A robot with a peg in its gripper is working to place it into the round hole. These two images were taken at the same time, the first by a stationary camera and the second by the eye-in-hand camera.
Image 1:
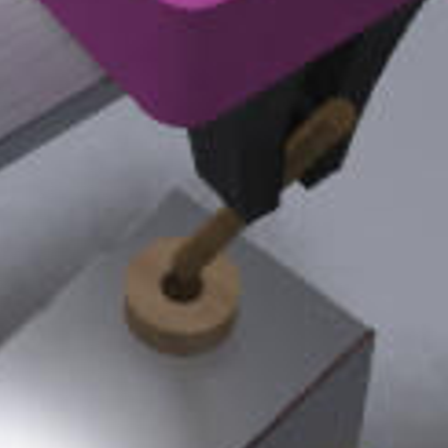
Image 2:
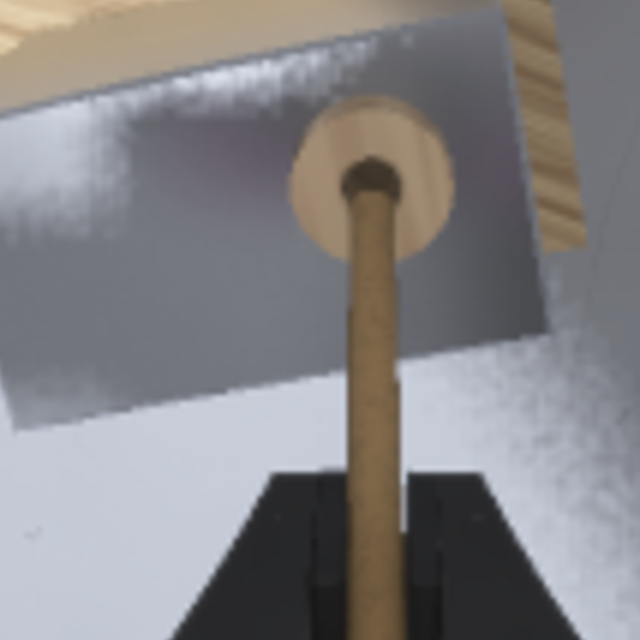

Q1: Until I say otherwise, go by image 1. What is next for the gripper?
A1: Swing the peg's rear end 15° left and 15° to the far side, pivoting on its leading end. Then push it straight in.
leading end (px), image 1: [185, 263]
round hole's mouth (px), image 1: [182, 284]
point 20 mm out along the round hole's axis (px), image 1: [190, 201]
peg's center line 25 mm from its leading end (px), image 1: [240, 210]
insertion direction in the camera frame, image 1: [0.04, 0.59, 0.81]
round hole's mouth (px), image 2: [371, 188]
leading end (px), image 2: [371, 207]
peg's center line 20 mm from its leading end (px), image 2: [373, 360]
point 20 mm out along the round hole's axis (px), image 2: [370, 259]
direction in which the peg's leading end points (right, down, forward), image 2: [-0.01, -0.81, 0.59]
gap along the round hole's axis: 5.3 mm
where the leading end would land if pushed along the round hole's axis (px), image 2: [371, 190]
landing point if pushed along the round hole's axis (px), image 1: [183, 285]
